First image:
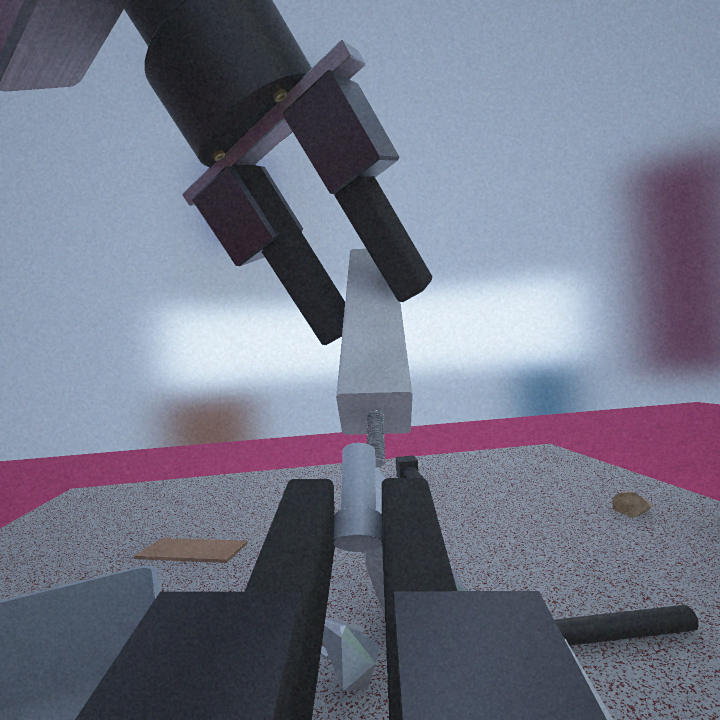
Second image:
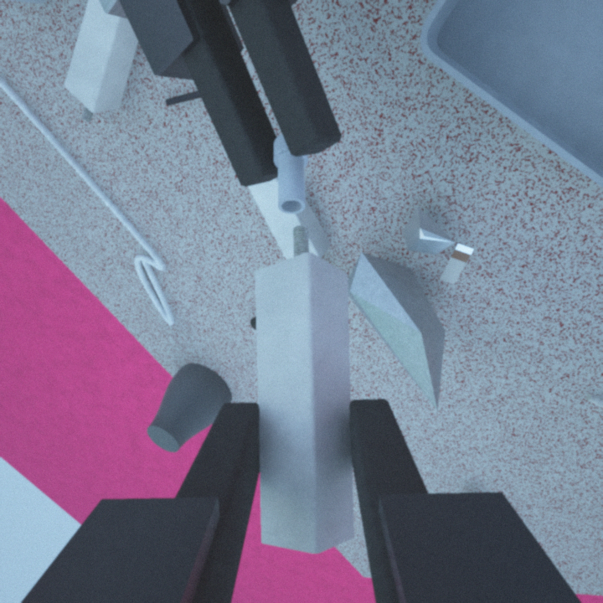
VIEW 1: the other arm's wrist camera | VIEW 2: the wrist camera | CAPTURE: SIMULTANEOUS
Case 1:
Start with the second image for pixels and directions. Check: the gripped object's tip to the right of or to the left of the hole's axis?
Right
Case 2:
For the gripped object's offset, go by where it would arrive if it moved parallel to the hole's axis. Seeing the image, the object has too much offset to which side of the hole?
The right
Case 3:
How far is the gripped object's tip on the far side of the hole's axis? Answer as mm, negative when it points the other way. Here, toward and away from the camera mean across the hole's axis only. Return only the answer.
11.8
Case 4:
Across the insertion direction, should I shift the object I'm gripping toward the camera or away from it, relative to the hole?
I should shift it toward the camera.
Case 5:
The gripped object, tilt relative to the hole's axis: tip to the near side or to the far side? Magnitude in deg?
0°
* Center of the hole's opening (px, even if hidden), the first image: (358, 451)
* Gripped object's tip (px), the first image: (376, 463)
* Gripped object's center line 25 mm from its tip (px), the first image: (374, 399)
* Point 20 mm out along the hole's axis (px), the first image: (359, 396)
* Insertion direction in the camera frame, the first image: [-0.01, 0.75, -0.66]
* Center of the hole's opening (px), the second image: (291, 206)
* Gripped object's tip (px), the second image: (300, 228)
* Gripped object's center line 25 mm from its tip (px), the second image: (302, 290)
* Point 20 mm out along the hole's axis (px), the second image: (292, 258)
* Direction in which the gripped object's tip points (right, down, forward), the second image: [-0.02, -0.94, 0.34]
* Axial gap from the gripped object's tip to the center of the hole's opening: 2.0 mm
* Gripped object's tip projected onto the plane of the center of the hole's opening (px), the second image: (300, 224)
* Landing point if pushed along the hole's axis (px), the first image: (376, 469)
